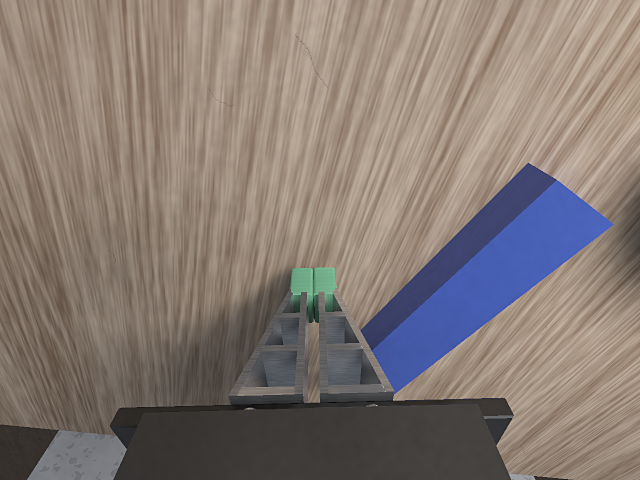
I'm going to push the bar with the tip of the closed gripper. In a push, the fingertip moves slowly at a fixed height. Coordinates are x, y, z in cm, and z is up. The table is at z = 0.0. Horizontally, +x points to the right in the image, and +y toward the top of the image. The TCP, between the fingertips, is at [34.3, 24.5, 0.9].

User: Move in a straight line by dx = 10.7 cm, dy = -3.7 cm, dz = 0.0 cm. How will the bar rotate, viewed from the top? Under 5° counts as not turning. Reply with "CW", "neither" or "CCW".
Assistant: CCW
